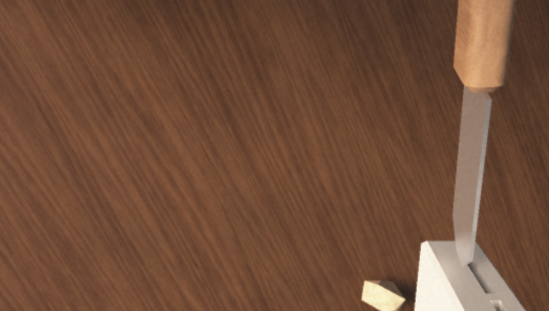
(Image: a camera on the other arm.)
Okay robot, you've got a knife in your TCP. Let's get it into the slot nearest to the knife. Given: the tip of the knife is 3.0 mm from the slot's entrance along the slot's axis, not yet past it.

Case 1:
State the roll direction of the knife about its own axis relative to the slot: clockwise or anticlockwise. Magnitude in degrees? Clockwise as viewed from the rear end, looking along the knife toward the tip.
3° clockwise
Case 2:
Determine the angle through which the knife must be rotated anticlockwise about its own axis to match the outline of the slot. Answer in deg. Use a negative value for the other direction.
+3
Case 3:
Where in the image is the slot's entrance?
(477, 272)
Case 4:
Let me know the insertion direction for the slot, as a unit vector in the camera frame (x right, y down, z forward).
[-0.02, 0.91, 0.41]
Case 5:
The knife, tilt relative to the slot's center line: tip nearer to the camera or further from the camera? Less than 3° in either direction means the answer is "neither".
Further
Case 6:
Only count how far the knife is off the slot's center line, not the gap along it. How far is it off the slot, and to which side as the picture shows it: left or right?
5.6 mm to the left
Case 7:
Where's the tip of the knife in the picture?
(459, 258)
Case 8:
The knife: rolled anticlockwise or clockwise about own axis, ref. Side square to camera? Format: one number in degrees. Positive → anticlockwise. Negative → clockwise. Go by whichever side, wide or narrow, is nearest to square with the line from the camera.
+14
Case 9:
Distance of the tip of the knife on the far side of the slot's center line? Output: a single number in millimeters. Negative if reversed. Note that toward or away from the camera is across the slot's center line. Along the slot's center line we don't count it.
+2.4
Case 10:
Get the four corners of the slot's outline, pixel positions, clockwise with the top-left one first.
(460, 254), (469, 254), (495, 293), (485, 293)
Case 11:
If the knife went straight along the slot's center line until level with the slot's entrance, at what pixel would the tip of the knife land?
(458, 266)
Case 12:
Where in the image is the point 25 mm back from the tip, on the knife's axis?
(467, 186)
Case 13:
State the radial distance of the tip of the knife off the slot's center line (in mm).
6.1
